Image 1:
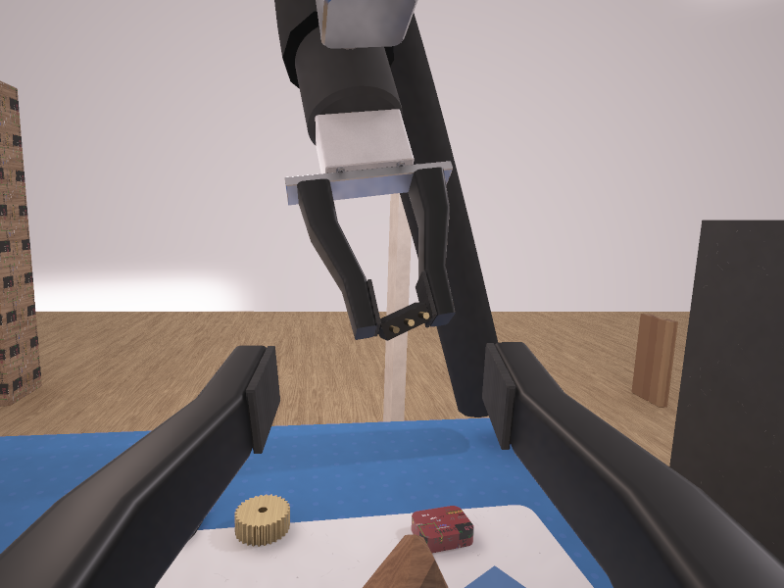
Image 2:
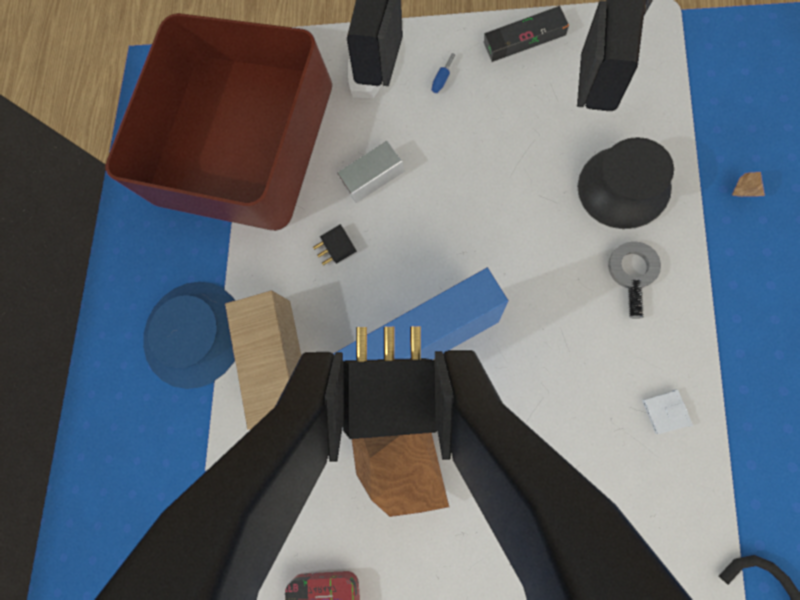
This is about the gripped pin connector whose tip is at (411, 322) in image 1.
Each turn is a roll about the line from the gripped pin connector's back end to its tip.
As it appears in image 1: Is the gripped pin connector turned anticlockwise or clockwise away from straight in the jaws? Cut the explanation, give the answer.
anticlockwise
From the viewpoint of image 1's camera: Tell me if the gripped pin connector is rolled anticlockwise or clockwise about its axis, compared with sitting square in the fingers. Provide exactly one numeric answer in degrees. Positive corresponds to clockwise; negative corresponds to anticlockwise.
-15.7
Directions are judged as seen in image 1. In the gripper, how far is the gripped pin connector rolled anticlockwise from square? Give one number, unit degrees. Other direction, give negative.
15.7
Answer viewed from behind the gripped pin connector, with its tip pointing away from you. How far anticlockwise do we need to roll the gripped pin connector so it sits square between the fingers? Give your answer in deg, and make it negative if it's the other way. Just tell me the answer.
15.7
